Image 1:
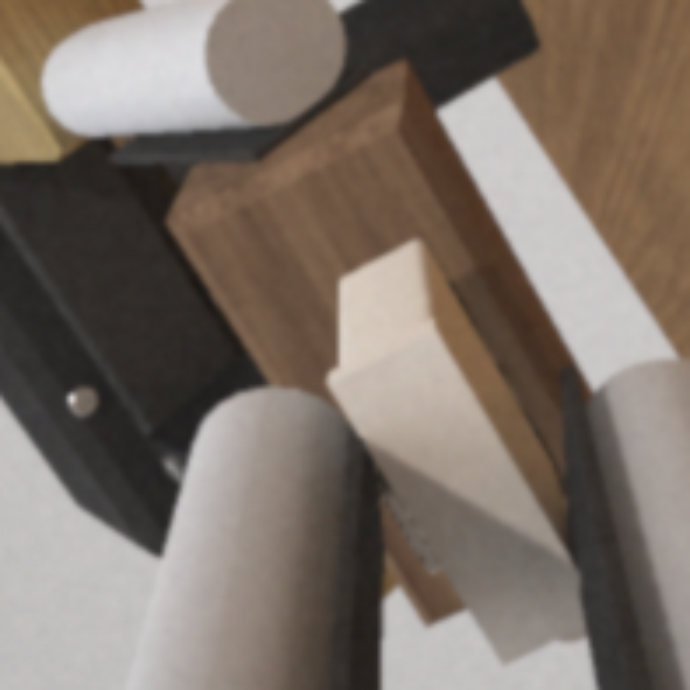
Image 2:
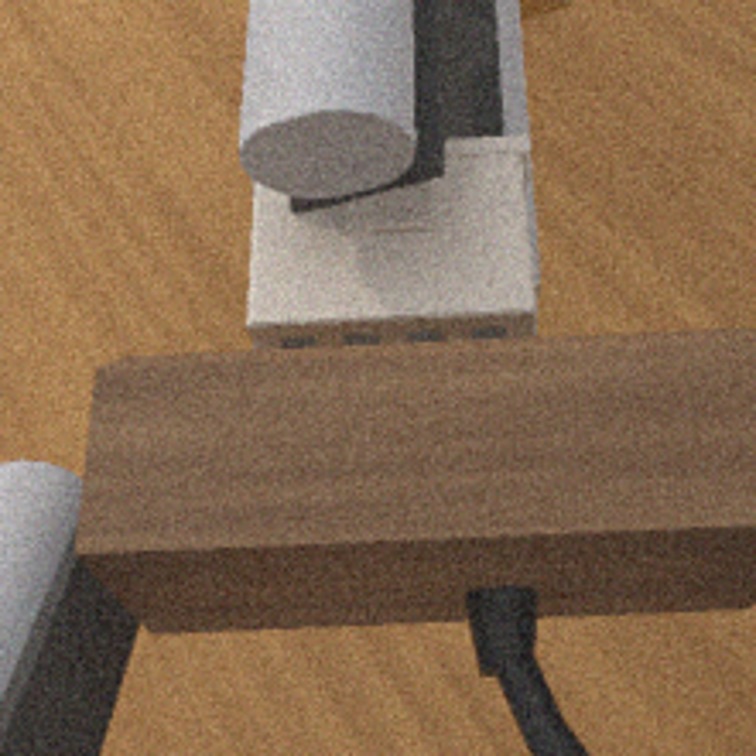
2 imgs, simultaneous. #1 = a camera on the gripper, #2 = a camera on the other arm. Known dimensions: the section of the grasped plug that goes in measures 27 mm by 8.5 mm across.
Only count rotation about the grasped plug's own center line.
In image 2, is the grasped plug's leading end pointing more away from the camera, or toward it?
toward
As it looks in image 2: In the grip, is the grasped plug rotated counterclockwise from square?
no
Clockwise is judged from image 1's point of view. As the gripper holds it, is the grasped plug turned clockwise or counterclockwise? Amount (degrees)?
counterclockwise, 24 degrees
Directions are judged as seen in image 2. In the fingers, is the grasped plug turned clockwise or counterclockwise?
clockwise
